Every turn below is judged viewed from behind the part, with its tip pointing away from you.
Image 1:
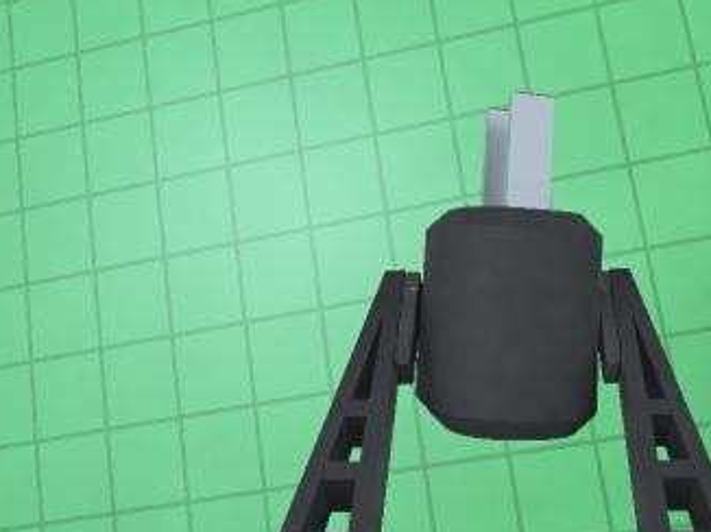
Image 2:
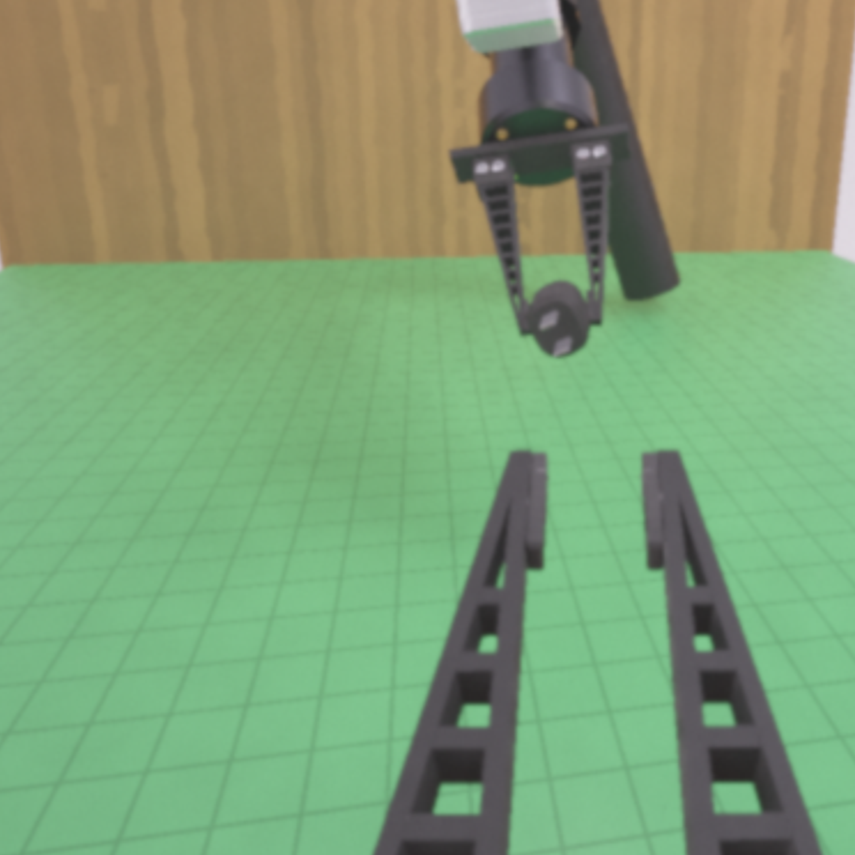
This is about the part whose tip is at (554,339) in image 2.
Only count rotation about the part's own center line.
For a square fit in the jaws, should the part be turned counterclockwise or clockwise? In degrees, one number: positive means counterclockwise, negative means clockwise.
+17.4
